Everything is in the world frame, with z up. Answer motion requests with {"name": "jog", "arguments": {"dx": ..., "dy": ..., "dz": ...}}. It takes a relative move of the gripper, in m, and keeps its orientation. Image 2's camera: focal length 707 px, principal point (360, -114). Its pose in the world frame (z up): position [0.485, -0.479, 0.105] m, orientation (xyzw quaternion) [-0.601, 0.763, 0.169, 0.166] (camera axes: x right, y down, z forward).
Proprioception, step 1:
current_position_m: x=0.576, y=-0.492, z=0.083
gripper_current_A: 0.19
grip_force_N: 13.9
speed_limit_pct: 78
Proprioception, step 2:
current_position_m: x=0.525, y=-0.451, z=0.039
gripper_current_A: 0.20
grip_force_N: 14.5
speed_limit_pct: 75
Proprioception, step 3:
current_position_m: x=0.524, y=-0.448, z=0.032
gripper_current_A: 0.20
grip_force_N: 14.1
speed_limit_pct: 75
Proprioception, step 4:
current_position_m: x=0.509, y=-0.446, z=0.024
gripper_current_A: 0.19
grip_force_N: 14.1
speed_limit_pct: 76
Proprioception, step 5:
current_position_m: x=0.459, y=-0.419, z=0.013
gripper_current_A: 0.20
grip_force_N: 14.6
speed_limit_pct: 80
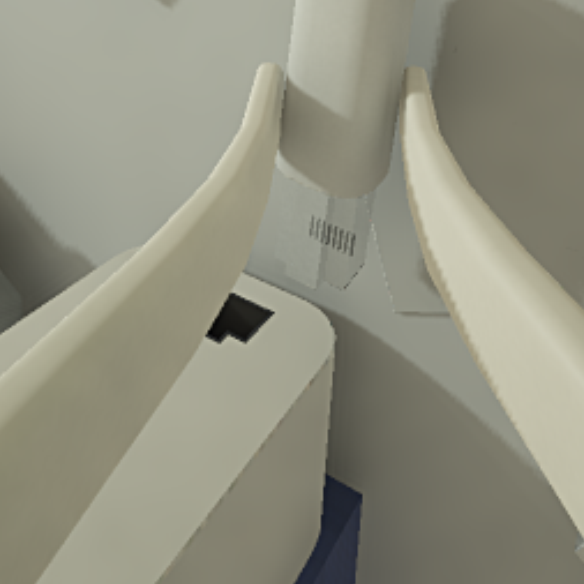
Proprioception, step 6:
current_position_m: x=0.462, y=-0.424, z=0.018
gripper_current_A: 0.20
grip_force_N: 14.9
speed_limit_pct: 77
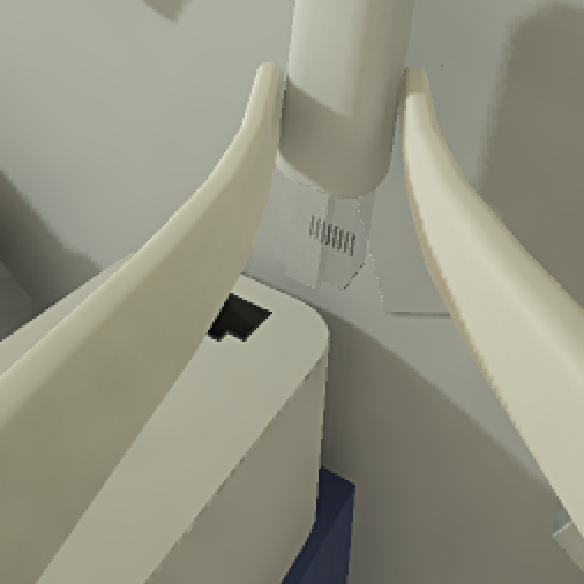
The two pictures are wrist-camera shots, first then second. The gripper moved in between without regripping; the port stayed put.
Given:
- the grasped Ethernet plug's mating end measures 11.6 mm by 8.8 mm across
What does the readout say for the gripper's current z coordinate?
0.018 m

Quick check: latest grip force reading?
14.9 N
